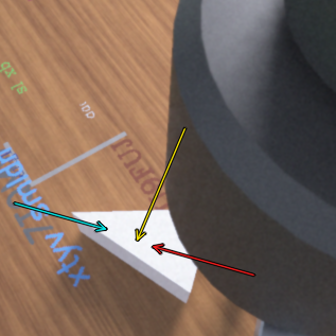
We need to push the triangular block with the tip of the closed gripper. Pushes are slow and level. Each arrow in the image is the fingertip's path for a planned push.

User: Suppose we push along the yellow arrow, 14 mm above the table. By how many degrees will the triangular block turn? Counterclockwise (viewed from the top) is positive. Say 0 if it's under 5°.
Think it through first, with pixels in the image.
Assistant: The push goes from (184, 128) to (137, 239).
In the image, it goes mostly down.
The center of mass is at (157, 245).
The push's line passes left of the center of mass.
Pushing down, left of the center of mass, turns it counterclockwise.
Answer: 26
